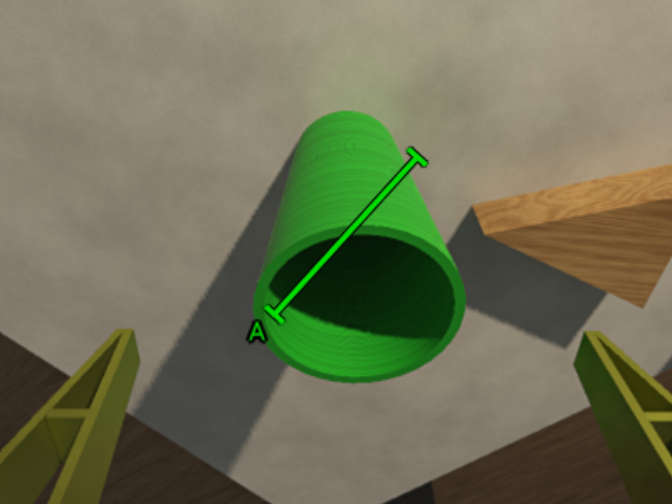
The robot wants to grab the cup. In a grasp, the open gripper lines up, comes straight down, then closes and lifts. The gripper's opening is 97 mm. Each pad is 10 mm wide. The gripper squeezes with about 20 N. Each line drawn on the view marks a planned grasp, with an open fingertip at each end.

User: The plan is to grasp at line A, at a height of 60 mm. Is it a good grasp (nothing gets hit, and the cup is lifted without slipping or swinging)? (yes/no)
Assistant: yes
